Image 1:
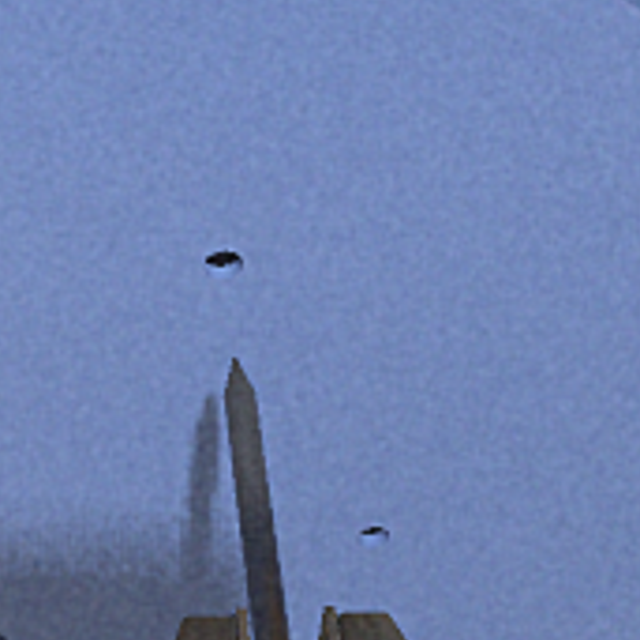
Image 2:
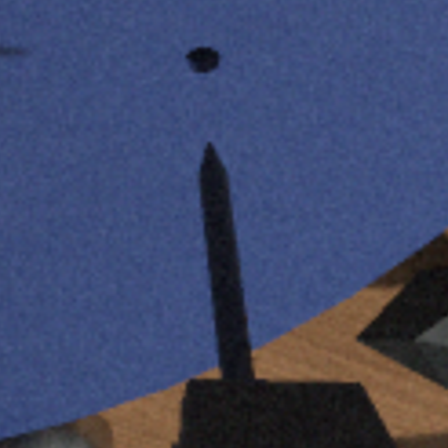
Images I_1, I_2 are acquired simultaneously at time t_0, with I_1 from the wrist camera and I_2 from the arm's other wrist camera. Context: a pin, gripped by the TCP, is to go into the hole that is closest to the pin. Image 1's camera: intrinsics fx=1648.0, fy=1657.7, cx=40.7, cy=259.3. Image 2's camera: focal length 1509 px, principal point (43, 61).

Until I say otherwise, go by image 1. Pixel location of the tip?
(234, 359)

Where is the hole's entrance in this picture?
(223, 265)

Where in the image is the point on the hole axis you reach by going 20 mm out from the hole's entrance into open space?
(248, 454)

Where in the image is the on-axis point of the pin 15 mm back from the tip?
(255, 513)

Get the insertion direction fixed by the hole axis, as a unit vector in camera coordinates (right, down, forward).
[-0.01, -0.71, 0.71]

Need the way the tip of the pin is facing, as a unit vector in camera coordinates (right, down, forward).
[-0.02, -0.70, 0.71]

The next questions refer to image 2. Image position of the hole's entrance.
(202, 60)

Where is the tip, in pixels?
(209, 142)

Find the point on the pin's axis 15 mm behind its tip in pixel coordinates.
(226, 282)

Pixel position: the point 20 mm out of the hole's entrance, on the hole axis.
(222, 232)

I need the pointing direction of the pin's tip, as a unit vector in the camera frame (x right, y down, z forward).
[-0.01, -0.70, 0.71]

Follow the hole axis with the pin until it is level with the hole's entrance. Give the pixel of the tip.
(199, 59)

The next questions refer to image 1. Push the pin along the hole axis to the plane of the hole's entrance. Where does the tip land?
(223, 267)
